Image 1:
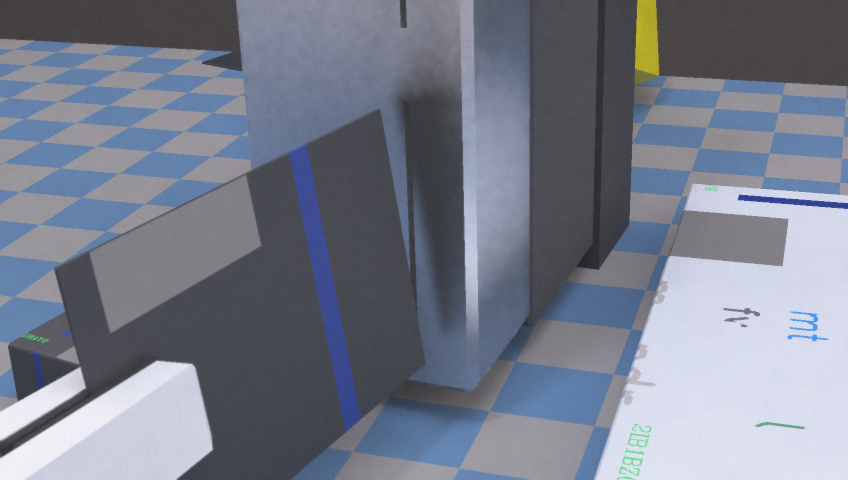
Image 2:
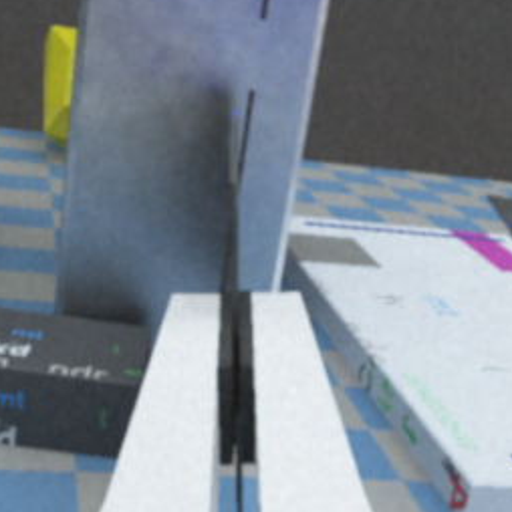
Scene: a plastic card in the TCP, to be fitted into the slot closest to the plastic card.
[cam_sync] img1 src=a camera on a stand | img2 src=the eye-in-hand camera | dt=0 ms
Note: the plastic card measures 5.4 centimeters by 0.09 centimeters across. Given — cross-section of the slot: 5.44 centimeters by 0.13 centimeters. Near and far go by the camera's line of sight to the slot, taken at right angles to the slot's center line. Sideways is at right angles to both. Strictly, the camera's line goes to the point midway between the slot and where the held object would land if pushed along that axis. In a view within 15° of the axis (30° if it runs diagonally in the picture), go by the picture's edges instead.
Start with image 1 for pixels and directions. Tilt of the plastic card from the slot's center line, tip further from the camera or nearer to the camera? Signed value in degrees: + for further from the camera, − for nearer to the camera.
-4
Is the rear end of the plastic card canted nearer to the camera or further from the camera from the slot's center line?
further
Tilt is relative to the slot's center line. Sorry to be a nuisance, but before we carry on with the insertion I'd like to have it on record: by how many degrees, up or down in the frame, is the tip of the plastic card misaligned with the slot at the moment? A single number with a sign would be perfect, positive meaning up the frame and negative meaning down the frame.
-6°
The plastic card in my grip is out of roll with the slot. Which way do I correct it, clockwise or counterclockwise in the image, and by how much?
Clockwise, by 9°.
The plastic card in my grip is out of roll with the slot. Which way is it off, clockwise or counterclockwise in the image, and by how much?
Counterclockwise, by 9°.
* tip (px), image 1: (402, 239)
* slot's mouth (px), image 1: (411, 230)
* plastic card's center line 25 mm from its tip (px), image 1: (333, 286)
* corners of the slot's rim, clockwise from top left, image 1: (403, 106), (409, 106), (418, 345), (413, 344)
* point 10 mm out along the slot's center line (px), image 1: (391, 249)
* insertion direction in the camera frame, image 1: [0.39, -0.37, 0.84]
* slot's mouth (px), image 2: (233, 213)
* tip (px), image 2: (236, 219)
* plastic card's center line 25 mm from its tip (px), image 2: (236, 251)
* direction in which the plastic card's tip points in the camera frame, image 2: [-0.01, -0.36, 0.93]
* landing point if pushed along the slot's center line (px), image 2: (234, 213)
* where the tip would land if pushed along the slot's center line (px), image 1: (412, 230)
